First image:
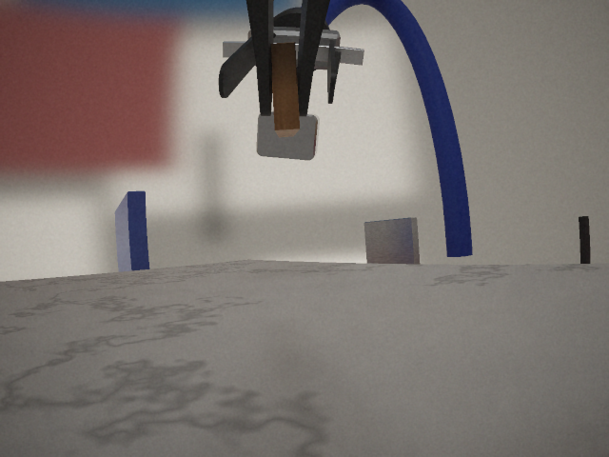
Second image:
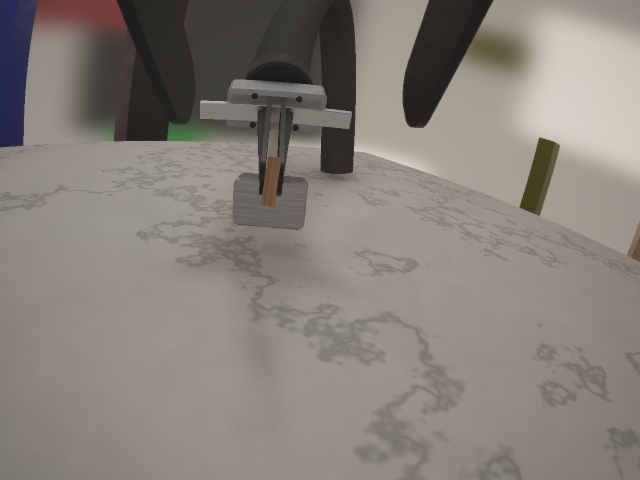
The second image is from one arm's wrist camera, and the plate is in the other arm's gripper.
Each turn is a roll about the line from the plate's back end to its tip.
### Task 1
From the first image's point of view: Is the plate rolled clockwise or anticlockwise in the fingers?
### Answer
Anticlockwise
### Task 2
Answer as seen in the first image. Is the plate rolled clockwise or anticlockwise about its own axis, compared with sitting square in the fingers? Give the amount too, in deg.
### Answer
Anticlockwise, 5 degrees
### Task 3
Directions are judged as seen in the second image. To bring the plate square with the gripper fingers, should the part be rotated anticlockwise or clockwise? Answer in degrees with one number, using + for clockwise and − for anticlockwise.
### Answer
-5
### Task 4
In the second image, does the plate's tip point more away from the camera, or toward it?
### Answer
Toward
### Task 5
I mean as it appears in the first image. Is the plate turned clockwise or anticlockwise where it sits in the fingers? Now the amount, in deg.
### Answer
Anticlockwise, 5 degrees
